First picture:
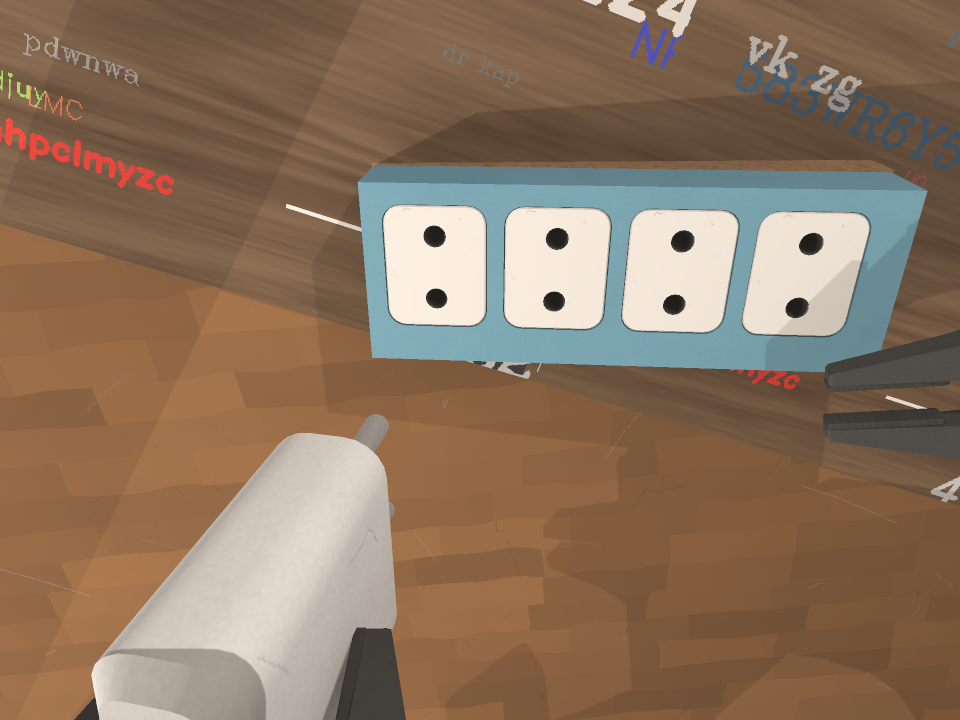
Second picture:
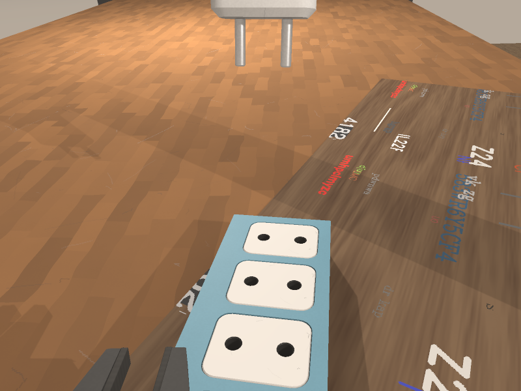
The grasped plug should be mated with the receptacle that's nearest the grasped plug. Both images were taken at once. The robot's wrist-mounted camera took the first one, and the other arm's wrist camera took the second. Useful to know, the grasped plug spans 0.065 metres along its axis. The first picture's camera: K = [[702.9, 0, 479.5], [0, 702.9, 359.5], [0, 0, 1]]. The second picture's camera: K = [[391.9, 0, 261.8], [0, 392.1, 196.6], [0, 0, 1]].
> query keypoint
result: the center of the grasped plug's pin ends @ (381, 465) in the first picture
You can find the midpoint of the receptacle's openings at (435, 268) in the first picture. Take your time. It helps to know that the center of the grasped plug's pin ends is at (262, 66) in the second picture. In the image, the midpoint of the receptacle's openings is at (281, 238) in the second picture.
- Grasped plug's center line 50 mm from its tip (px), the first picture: (251, 692)
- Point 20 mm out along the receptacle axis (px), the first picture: (425, 294)
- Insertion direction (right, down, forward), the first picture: [0.07, -0.46, 0.88]
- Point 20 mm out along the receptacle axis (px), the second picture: (282, 204)
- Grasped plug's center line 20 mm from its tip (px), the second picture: (263, 13)
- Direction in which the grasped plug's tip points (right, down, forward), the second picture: [-0.01, 0.94, 0.35]
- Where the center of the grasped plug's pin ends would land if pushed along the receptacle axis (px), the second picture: (265, 238)
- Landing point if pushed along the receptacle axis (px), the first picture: (438, 294)

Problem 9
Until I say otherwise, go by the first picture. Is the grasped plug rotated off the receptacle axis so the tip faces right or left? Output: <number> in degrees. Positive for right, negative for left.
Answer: 8

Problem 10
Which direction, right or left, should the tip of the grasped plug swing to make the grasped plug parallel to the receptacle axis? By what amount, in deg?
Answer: Left, 8°

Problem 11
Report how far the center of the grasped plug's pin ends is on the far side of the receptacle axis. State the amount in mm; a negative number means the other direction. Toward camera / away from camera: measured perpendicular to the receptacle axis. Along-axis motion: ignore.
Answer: 7.6

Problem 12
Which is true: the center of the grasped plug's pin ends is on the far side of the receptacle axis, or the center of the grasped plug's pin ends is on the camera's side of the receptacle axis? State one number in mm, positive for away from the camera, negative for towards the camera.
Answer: 7.6

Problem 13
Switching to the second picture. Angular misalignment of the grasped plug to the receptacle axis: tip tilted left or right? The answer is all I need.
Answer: Left
